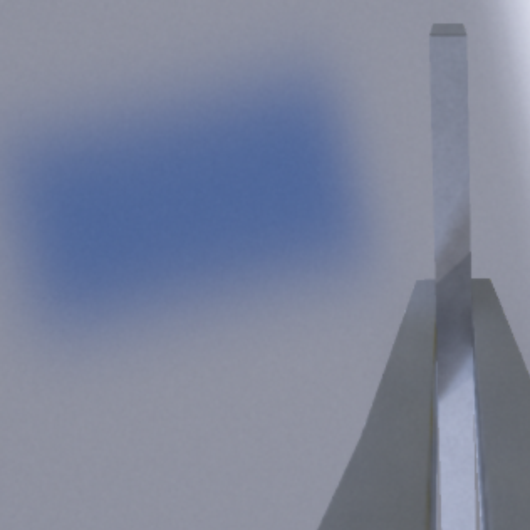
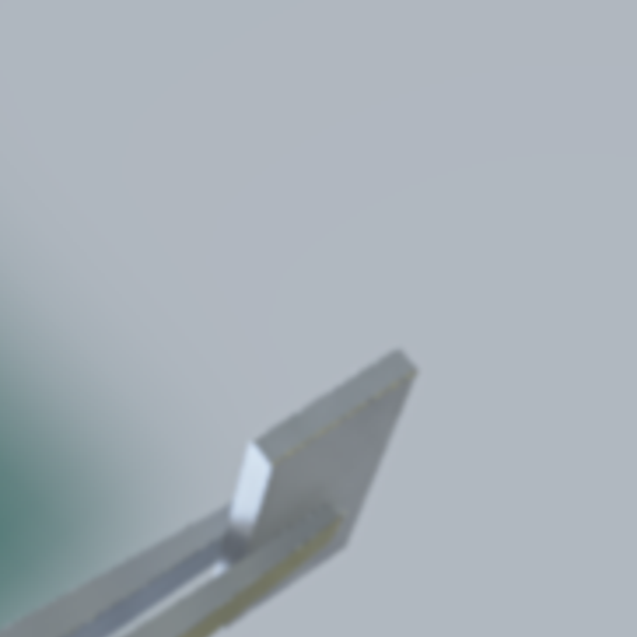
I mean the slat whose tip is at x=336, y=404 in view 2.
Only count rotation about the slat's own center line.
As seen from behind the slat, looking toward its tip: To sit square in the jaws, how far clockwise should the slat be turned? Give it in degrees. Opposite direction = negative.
0
